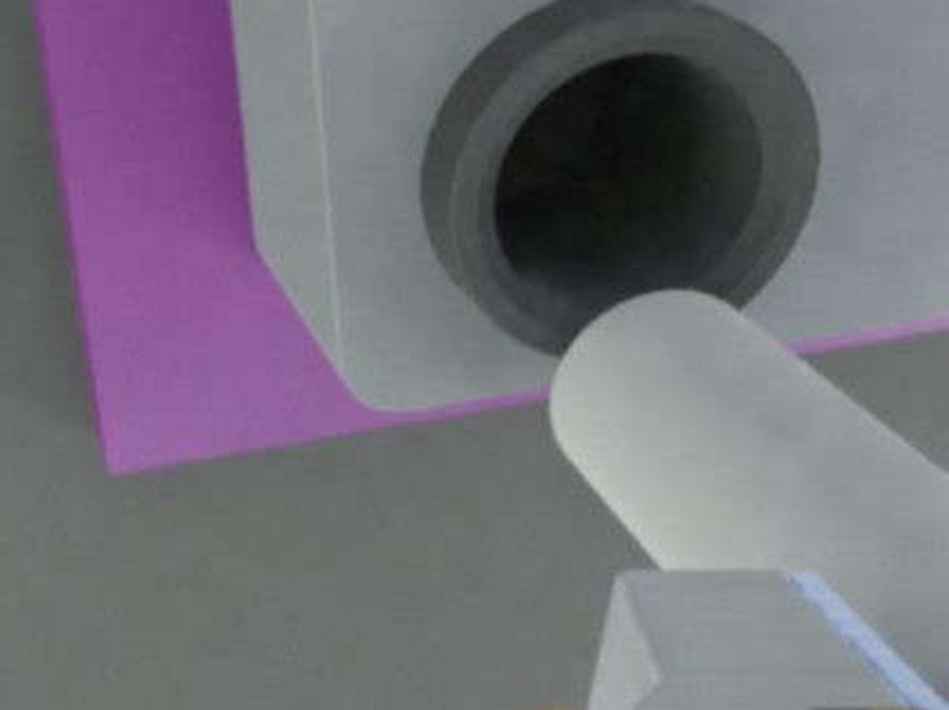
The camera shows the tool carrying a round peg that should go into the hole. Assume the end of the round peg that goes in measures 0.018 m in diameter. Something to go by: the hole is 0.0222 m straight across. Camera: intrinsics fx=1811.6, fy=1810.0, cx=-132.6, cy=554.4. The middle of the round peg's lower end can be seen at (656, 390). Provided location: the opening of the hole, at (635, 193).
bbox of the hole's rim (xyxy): [500, 57, 771, 320]
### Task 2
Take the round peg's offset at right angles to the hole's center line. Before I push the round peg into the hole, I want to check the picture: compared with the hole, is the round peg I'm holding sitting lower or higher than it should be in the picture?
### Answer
lower
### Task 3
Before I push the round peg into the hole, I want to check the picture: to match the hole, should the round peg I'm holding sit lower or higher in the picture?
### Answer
higher
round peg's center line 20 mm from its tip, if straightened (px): (758, 486)
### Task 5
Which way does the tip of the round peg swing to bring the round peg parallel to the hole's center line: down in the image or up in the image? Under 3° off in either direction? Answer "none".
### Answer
none
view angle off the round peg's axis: 31°
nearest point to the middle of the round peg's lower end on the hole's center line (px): (642, 198)
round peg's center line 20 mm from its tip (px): (755, 486)
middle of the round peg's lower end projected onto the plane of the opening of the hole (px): (649, 383)
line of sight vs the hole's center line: 27°
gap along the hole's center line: 2 mm
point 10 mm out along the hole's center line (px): (683, 227)
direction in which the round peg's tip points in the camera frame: [0.01, -0.45, 0.89]
